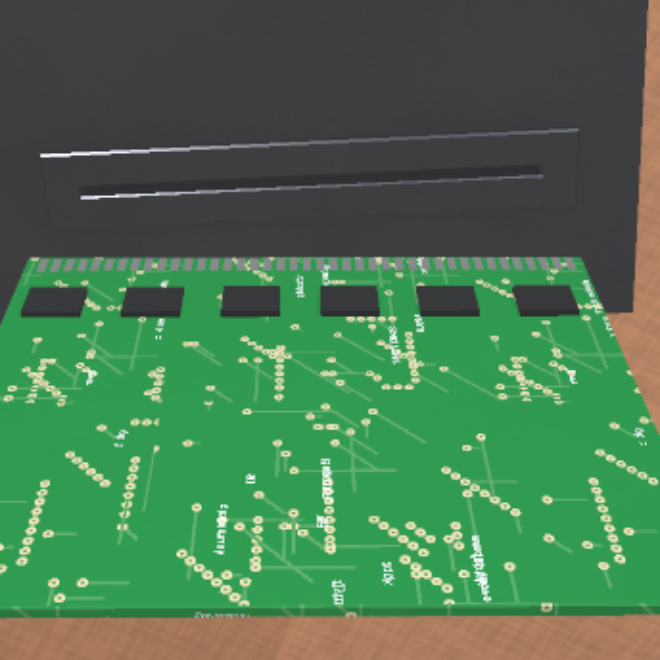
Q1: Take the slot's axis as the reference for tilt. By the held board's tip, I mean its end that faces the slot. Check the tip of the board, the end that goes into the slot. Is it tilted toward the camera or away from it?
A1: Toward the camera
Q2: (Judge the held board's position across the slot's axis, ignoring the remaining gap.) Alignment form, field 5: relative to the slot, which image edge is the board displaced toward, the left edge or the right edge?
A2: Left edge
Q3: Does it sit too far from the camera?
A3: No.
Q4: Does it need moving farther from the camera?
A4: Yes.
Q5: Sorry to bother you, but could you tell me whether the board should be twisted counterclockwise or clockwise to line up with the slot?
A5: Counterclockwise
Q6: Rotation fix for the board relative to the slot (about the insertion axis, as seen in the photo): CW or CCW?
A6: CCW
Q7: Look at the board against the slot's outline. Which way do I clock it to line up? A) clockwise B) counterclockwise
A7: B
